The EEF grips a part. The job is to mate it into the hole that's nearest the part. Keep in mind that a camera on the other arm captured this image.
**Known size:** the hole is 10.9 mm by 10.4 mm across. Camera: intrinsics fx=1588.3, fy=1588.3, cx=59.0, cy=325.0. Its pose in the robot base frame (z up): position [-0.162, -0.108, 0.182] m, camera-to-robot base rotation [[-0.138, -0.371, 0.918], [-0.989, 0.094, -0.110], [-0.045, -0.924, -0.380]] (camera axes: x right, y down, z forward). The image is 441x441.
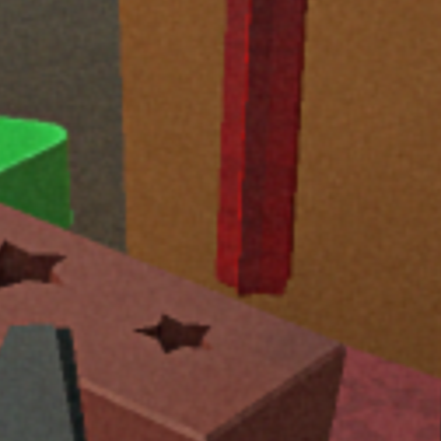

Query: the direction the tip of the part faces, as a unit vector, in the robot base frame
[0.00, 0.05, -1.00]

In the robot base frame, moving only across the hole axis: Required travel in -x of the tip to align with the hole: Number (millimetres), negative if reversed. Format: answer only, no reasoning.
-1

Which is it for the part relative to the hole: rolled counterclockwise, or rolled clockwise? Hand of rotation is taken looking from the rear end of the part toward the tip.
Clockwise

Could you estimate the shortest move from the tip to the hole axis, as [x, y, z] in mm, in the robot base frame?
[1.4, 8.5, 1.2]

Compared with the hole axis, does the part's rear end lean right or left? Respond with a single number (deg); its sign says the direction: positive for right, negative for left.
-5.7

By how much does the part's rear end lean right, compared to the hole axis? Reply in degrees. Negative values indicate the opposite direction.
-5.7

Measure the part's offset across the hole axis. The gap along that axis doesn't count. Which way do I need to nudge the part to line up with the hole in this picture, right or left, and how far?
Left, 9 mm

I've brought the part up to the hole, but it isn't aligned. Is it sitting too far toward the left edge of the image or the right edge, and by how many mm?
The right edge, 9 mm

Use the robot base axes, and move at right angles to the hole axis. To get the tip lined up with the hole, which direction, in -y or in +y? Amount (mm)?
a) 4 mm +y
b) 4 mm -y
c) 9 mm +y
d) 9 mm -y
c

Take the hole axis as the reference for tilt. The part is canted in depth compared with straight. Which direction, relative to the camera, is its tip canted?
Toward the camera
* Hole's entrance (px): [177, 334]
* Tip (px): [255, 287]
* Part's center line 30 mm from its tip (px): [267, 46]
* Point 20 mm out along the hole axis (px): [197, 188]
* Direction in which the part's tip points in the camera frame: [0.00, 0.93, 0.37]

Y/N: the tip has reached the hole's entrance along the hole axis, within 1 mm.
No
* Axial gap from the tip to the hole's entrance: 7 mm
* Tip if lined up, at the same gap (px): [185, 281]
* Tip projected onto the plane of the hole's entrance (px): [246, 340]
